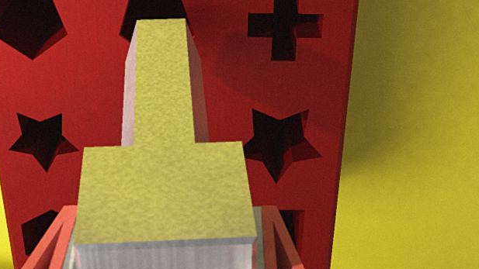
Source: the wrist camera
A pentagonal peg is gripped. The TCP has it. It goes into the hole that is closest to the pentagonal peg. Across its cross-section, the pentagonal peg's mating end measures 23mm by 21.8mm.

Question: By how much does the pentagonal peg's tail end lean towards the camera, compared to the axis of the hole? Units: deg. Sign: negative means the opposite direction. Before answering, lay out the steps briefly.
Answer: Tip at (162, 49)
50 mm back along its center line: (165, 138)
If it were straight, that would be at (149, 125)
The difference has a component of 9.7 px away from the camera
At about 3.48 px/mm, that's 9.7 / 3.48 = 2.8 mm
Its tail end leans asin(2.8 / 50) = 3° that way, so its tip points towards the camera
=> -3

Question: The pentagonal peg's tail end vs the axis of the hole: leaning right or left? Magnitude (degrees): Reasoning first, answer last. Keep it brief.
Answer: Tip at (162, 49)
50 mm back along its center line: (165, 138)
If it were straight, that would be at (149, 125)
The difference has a component of 17.7 px right
At about 3.96 px/mm, that's 17.7 / 3.96 = 4.5 mm
Its tail end leans asin(4.5 / 50) = 5° that way, so its tip points left
=> right, 5 deg

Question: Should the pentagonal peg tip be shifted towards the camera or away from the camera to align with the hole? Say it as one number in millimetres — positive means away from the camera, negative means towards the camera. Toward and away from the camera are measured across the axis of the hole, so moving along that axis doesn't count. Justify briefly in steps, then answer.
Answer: Tip at (162, 49), hole at (156, 23)
Gap along the axis ≈ 17.2 mm
Pushed straight in, it lands at (166, 28)
Its miss has a component of 3.0 px away from the camera
Scale that way ≈ 2.98 px/mm
Offset = 3.0 / 2.98 = 1.0 mm
=> -1.0

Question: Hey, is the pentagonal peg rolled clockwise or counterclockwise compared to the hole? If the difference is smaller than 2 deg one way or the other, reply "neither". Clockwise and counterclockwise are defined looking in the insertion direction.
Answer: neither
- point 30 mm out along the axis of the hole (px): (149, 61)
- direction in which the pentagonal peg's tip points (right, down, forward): [-0.07, -0.62, 0.78]
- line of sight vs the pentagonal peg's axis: 26 deg
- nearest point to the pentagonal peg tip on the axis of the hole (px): (152, 44)
